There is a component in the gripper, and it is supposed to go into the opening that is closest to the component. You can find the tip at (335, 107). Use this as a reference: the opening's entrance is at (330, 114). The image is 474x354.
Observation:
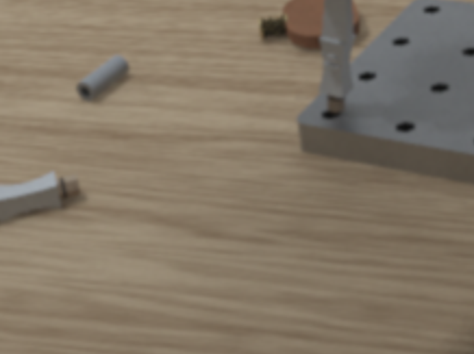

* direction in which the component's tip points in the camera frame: [-0.02, 0.91, 0.41]
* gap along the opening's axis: 0.8 mm
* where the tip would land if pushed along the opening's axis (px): (335, 109)
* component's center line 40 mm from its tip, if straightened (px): (323, 8)
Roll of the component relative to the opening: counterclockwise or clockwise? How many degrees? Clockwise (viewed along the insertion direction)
Can't tell exactly from this view: somewhere between 19° clockwise and 31° counterclockwise. I'd look again from closer, or from another side.
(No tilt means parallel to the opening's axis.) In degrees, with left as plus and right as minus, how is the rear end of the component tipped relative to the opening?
-7°
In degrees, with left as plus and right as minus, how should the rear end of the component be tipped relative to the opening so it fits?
+7°
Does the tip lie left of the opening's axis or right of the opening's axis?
right
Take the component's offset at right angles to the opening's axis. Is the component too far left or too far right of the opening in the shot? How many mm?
Right, 2.2 mm
